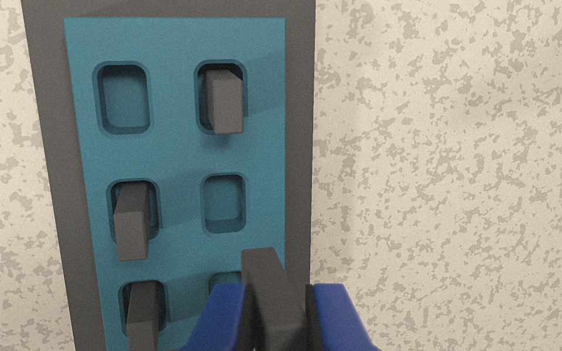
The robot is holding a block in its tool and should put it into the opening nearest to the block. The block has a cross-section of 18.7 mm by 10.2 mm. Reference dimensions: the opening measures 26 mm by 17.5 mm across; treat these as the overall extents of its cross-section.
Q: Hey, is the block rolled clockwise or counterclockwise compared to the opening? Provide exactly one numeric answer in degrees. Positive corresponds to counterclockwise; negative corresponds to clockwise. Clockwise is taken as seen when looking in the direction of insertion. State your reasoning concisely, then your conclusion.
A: Across its tip, its midline runs from (243, 276) to (271, 273)
Matched to the opening, that would run from (243, 276) to (271, 273)
So it's rolled about 0°
Answer: 0
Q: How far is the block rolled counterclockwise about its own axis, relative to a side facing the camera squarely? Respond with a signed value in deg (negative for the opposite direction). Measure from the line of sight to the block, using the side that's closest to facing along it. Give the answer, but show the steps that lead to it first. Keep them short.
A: Across its tip, its midline runs from (243, 276) to (271, 273)
Square to the camera, that would run from (244, 279) to (271, 269)
So it's rolled about 16° clockwise
Answer: -16
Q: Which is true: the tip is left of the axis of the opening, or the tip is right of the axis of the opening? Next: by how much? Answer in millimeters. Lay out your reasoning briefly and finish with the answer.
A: Tip at (257, 274), opening at (225, 205)
Gap along the axis ≈ 58.5 mm
Pushed straight in, it lands at (233, 206)
Its miss has a component of 7.1 px right
Scale that way ≈ 2.41 px/mm
Offset = 7.1 / 2.41 = 2.9 mm
Answer: Right, 2.9 mm
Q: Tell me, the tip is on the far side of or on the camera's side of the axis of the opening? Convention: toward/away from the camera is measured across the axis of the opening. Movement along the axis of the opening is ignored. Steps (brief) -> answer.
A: Tip at (257, 274), opening at (225, 205)
Gap along the axis ≈ 58.5 mm
Pushed straight in, it lands at (233, 206)
Its miss has a component of 3.4 px away from the camera
Scale that way ≈ 2.23 px/mm
Offset = 3.4 / 2.23 = 1.5 mm
Answer: Far side
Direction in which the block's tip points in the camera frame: [-0.21, -0.30, 0.93]
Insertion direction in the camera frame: [-0.22, -0.30, 0.93]
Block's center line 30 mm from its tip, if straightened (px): (278, 334)
